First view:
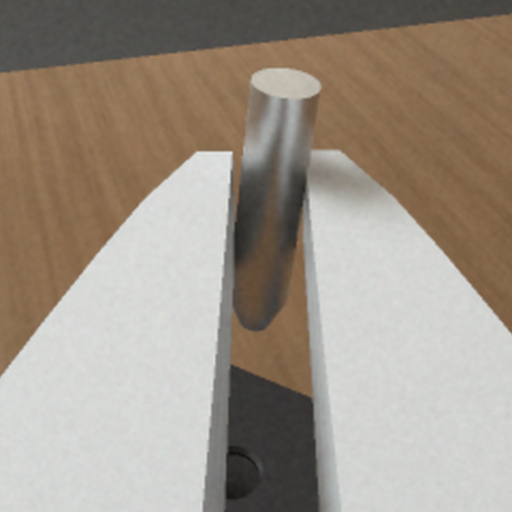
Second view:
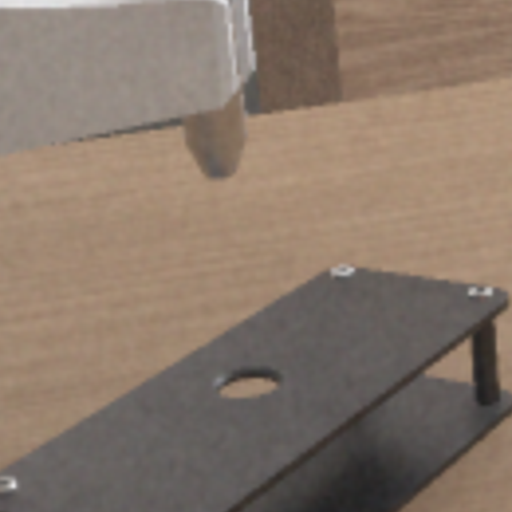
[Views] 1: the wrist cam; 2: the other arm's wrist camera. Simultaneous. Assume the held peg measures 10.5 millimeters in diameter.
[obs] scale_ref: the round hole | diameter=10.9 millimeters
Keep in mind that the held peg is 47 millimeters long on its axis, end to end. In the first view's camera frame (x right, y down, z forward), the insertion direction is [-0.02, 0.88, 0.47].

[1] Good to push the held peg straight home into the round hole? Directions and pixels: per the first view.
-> Not yet. Swing the held peg's upper end 4 deg left, pivoting on its leading end. Move the held peg 3.1 mm left. Then guide it straight in.
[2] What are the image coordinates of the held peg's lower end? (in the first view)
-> (254, 320)
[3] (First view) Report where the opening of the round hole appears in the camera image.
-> (232, 472)
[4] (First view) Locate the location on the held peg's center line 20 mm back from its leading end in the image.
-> (266, 227)
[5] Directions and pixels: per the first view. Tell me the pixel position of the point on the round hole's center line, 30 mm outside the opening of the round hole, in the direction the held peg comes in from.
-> (235, 361)
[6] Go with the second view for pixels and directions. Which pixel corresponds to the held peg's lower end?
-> (220, 173)
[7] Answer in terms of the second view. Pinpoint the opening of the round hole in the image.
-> (247, 382)
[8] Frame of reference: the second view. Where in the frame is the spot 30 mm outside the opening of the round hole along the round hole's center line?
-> (228, 221)
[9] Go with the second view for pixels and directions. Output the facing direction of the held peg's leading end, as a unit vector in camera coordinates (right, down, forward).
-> [0.07, 0.92, 0.38]
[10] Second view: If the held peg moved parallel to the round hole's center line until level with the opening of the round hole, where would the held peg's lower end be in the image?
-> (245, 389)
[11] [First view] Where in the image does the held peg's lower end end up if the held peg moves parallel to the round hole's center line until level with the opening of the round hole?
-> (247, 471)
